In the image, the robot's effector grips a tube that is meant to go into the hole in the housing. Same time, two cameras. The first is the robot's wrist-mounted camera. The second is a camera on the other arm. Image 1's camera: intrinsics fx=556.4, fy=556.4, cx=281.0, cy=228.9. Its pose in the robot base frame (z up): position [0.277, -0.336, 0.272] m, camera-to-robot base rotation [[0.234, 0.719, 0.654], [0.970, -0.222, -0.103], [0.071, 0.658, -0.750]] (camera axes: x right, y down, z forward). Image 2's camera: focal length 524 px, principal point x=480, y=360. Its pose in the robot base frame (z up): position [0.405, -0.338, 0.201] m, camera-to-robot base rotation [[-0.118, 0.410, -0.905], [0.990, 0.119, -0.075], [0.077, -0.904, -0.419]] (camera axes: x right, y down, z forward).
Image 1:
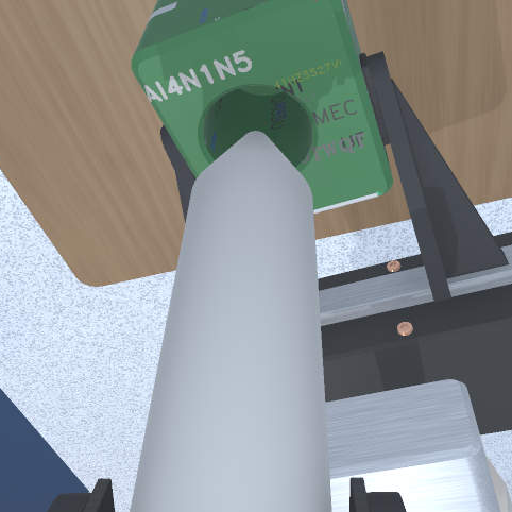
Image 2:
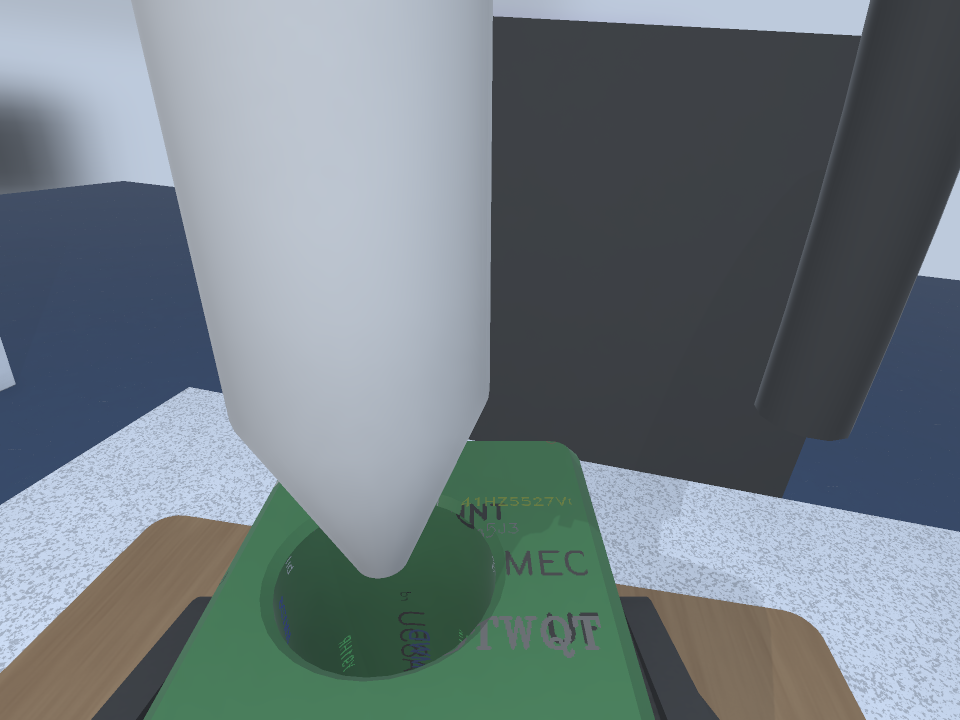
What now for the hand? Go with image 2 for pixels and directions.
It's lined up and straight, so push it straight in.
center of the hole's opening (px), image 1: x=257, y=138
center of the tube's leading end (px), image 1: x=255, y=142
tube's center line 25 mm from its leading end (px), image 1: x=252, y=203
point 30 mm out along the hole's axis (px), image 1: x=253, y=213
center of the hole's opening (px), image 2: x=386, y=565
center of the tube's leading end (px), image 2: x=382, y=557
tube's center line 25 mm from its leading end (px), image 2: x=364, y=389
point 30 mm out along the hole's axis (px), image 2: x=366, y=360
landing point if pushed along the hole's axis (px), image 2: x=383, y=565
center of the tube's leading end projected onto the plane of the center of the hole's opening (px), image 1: x=256, y=139

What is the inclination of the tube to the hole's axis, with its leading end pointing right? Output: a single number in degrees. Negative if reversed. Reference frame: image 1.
0
